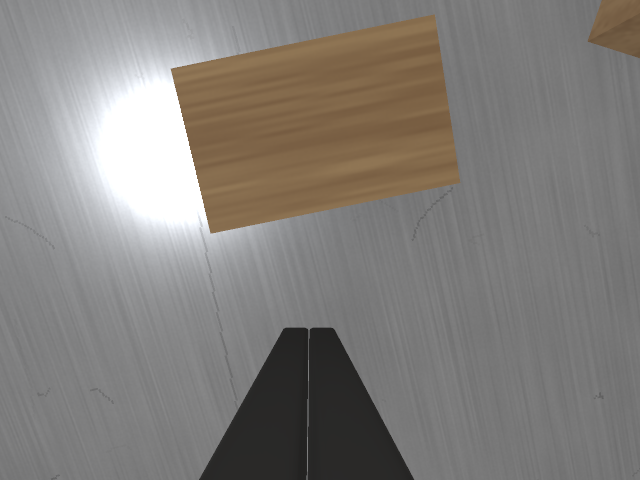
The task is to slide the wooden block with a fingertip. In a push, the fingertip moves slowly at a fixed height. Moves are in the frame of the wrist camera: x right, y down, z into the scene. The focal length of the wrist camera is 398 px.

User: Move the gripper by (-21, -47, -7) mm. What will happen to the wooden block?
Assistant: It slides, and turns clockwise by about 30° (seen from above).
